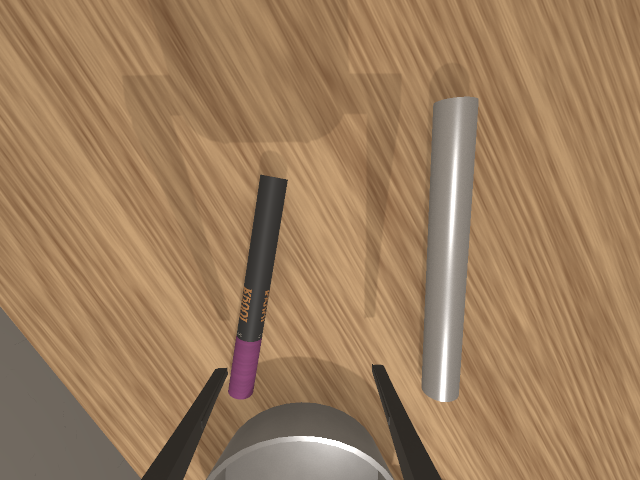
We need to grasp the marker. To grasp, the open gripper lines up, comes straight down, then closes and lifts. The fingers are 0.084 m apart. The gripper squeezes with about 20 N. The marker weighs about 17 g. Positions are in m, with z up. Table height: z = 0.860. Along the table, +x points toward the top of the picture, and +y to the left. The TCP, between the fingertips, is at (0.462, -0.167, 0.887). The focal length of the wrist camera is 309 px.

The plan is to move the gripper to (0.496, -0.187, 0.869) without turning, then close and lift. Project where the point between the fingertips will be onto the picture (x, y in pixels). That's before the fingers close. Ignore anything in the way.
(333, 302)

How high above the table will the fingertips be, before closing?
0.009 m

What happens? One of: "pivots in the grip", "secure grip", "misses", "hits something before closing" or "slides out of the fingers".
hits something before closing
